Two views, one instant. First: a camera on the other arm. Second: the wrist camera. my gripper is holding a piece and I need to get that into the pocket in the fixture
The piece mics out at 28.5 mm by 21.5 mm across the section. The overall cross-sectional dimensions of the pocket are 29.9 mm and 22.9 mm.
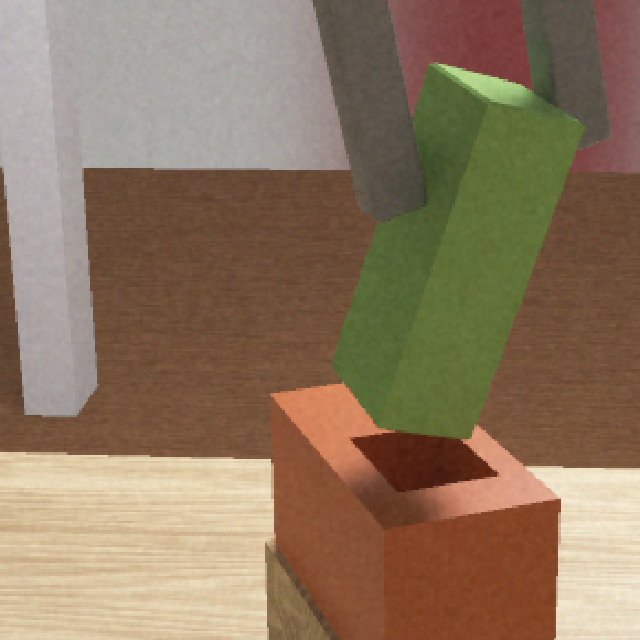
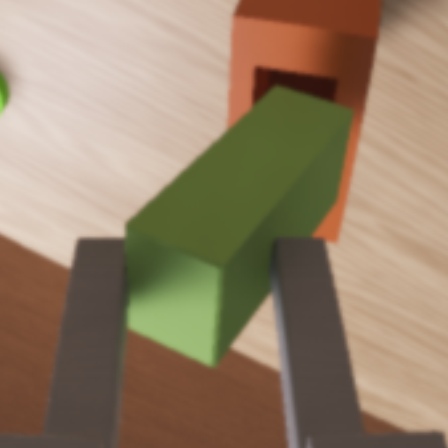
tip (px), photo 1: (398, 404)
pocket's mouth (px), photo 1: (422, 456)
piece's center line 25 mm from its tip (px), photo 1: (435, 295)
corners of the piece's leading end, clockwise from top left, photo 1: (333, 369), (415, 381), (465, 440), (378, 428)
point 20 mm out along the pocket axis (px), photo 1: (422, 369)
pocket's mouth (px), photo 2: (291, 116)
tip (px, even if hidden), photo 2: (308, 143)
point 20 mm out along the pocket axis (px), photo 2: (280, 160)
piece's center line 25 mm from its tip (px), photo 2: (268, 190)
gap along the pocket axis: 13.9 mm
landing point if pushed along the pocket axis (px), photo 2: (314, 113)
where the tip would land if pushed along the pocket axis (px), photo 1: (398, 465)
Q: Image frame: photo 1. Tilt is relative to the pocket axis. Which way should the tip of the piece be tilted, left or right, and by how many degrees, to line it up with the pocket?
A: Right, 18 degrees
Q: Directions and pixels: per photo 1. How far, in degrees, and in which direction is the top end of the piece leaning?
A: 18° to the right
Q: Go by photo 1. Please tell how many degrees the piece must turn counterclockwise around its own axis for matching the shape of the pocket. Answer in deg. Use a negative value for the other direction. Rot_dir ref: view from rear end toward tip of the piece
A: -1
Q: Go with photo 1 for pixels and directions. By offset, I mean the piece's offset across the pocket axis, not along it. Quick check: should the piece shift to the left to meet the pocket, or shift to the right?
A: It should shift to the right.
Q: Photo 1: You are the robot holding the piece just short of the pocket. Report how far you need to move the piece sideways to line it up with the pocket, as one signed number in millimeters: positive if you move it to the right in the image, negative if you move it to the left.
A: +5.1 mm
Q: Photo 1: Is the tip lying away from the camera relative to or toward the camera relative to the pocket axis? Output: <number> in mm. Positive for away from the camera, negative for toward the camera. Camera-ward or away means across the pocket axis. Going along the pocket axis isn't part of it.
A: -4.5
